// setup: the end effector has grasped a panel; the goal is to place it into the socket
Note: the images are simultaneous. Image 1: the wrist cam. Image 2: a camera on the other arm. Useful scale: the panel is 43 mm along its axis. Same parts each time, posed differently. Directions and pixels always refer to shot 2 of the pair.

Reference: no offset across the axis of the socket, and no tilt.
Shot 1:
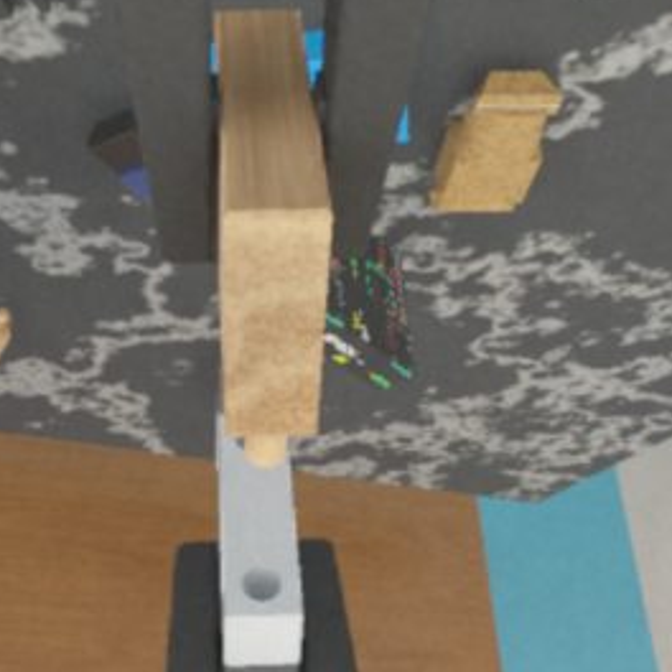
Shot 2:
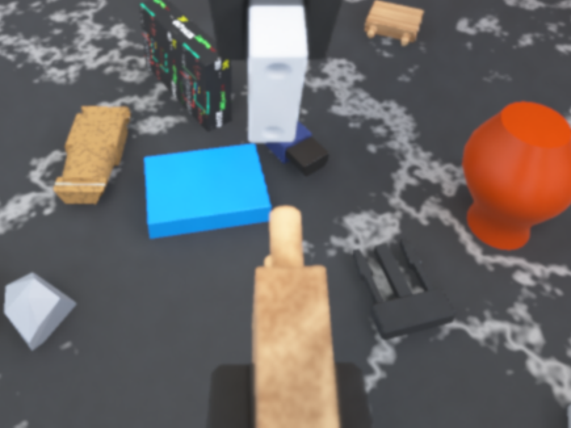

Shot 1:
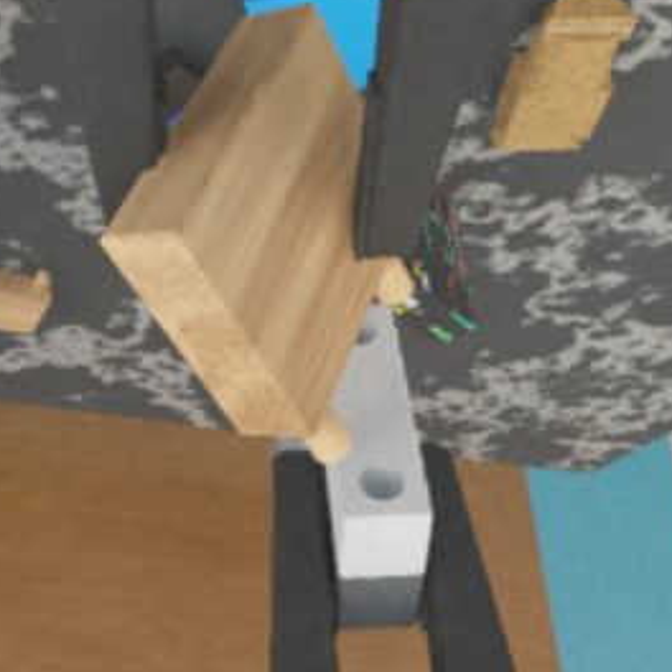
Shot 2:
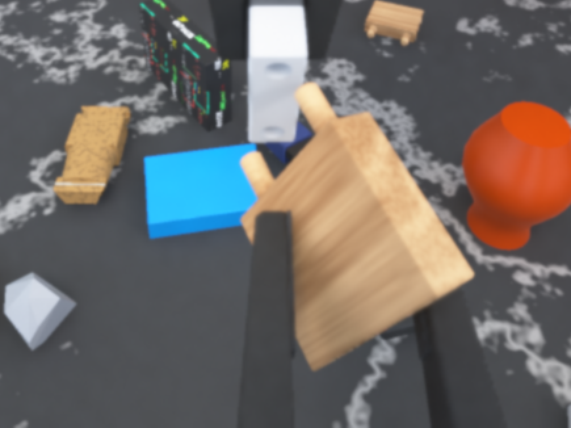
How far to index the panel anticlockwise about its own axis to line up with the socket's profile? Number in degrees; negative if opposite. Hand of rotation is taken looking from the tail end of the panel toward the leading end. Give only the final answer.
+27
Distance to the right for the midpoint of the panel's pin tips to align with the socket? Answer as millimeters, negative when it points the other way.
+0.2
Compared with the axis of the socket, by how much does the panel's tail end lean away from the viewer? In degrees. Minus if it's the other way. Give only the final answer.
+5
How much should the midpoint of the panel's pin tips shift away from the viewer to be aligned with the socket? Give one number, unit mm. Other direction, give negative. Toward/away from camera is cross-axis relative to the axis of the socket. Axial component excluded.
-2.7
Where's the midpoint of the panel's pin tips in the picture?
[274, 124]
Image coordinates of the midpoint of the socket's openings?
[274, 104]

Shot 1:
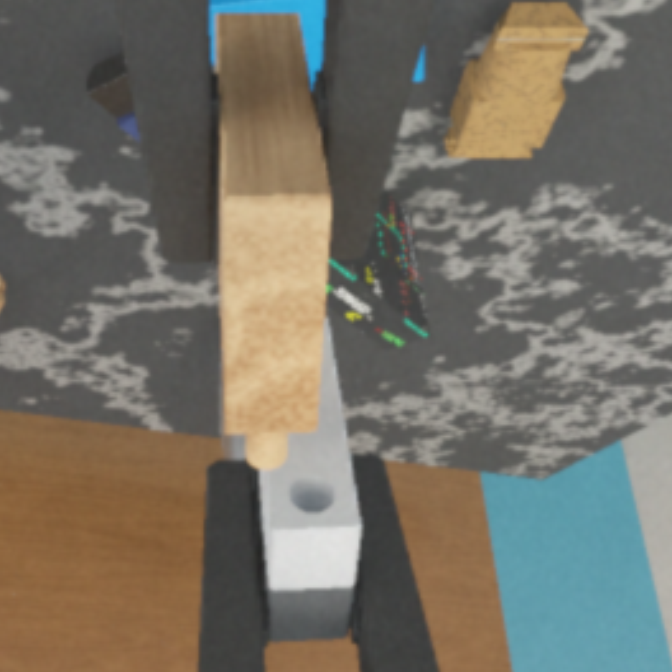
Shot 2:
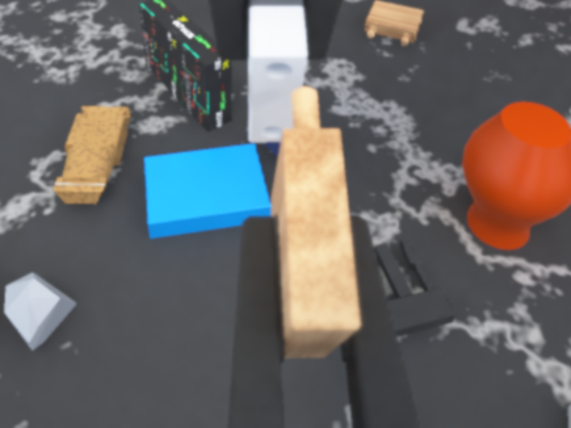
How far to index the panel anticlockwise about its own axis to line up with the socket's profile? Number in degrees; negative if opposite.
+1
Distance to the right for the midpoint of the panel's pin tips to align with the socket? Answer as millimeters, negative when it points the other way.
-4.7
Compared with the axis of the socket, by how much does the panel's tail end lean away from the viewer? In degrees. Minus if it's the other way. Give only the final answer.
+3
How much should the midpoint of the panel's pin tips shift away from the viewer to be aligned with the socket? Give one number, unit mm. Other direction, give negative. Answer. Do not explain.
-4.4
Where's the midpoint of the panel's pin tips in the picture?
[297, 120]
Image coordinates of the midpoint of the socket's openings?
[274, 104]

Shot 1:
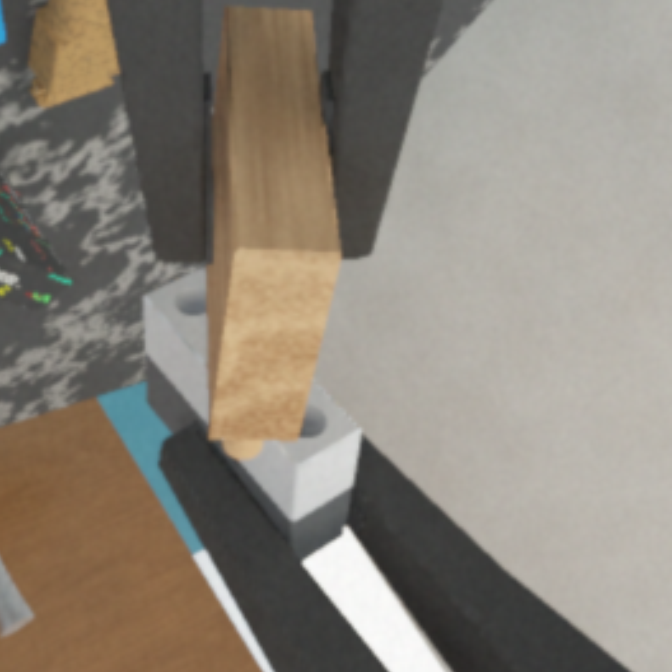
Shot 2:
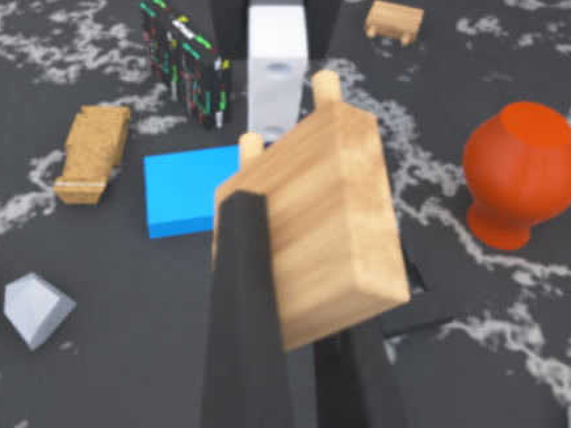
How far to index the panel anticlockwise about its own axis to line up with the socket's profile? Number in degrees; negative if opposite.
+34
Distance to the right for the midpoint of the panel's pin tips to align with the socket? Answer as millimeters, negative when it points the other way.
-2.2
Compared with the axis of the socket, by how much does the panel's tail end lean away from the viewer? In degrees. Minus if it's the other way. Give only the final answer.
-6
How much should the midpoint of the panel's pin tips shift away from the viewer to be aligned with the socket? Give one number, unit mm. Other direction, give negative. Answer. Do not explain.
+0.9
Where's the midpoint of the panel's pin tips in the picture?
[285, 108]
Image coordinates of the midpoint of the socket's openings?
[274, 104]
